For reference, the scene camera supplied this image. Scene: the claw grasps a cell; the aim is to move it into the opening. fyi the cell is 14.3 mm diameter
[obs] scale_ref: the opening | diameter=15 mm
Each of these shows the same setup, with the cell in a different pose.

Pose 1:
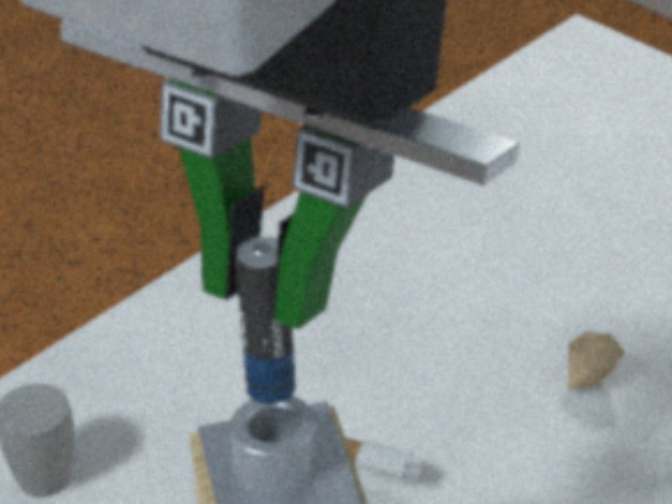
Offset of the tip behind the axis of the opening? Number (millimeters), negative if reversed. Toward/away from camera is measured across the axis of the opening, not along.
0.0

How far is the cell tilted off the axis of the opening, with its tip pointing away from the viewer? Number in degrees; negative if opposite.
0

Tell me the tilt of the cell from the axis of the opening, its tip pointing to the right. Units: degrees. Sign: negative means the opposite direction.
0

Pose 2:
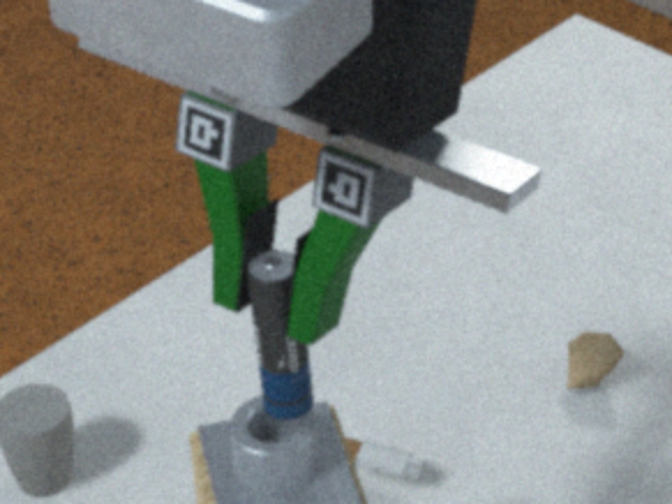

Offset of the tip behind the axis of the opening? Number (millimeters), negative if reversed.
-5.0

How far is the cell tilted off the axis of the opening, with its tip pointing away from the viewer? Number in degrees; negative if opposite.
-2

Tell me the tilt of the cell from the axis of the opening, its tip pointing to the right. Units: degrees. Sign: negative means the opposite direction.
2

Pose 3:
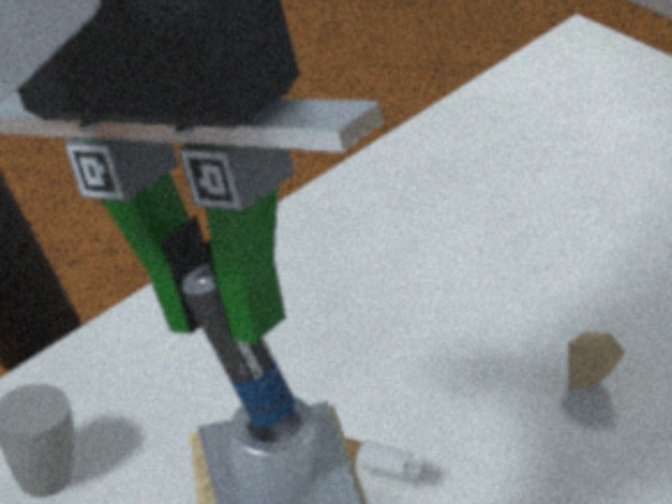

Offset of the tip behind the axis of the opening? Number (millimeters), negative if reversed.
0.0

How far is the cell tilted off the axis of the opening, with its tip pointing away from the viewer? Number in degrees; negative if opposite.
-5

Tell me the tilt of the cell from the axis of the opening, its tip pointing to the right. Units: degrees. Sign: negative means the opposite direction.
18
